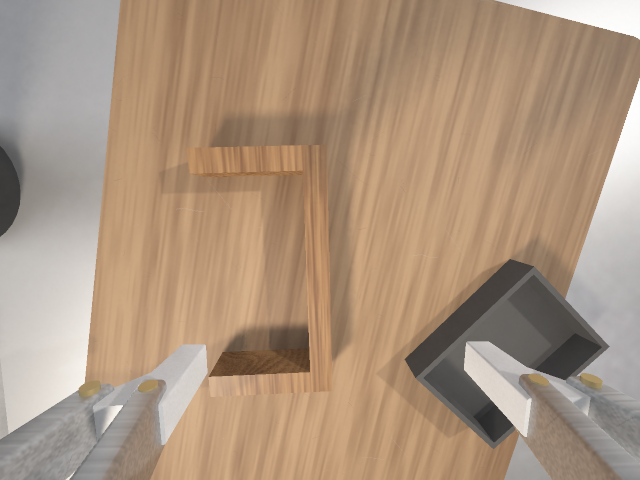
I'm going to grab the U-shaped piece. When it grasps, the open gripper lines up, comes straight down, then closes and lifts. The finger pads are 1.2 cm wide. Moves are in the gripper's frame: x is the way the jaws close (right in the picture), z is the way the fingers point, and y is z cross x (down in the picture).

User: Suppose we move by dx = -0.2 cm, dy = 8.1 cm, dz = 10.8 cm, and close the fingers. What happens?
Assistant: A finger hits the U-shaped piece on the way in.

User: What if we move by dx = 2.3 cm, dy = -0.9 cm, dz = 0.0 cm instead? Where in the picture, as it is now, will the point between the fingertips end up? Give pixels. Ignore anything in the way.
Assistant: (402, 332)

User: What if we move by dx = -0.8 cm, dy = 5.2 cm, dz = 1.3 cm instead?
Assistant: (314, 450)

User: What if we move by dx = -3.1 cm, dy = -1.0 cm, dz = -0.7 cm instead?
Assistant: (247, 343)

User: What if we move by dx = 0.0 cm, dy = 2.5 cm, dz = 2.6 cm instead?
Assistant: (330, 376)
